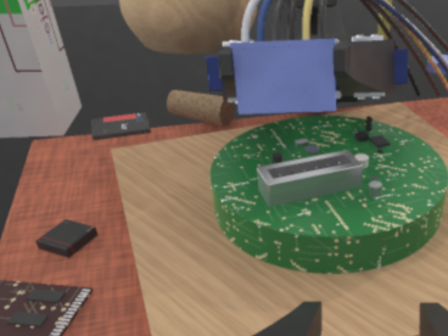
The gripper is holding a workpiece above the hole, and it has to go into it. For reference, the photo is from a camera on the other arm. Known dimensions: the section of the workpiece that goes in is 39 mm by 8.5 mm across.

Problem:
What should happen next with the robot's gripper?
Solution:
Swing the workpiece's top 2° to the right and 21° nearer to the camera, pivoting on its leading end. Roll it 26° anticlockwise, as seen from its top. Shift the workpiece 9.0 mm to the right and 13.0 mm further from the camera. Then guide it straight in.
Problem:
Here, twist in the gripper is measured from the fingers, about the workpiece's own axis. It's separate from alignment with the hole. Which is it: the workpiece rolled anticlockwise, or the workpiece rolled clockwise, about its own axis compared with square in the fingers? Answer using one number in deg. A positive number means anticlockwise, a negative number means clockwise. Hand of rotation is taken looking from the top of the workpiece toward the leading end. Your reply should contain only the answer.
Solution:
0
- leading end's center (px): (288,112)
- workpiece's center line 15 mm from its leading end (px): (285,73)
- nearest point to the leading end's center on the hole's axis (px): (309,99)
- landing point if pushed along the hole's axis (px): (290,180)
